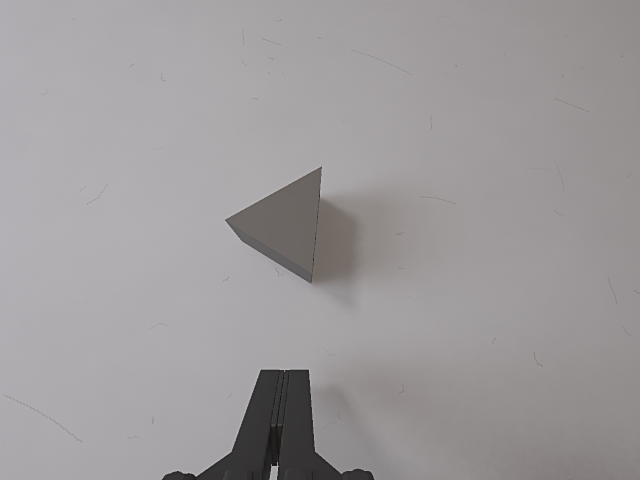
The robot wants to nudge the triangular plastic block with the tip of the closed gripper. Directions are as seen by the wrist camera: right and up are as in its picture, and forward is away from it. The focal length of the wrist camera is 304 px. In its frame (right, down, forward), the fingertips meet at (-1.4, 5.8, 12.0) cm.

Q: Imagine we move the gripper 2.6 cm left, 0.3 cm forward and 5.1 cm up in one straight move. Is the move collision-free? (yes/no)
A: yes

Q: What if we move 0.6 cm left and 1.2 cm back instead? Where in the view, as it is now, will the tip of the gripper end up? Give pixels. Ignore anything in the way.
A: (265, 402)
